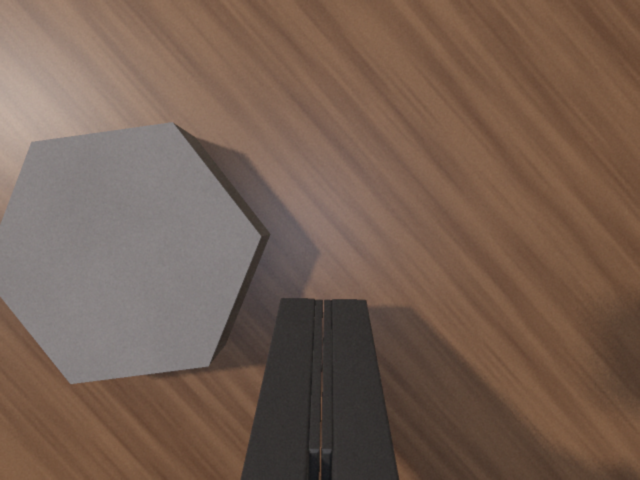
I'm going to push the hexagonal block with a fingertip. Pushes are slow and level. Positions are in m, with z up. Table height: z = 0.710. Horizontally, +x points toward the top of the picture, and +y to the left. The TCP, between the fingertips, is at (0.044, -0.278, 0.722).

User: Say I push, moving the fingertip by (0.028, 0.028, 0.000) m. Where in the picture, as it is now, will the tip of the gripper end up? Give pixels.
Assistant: (201, 210)

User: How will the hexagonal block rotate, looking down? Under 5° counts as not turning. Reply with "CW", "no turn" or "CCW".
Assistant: CCW
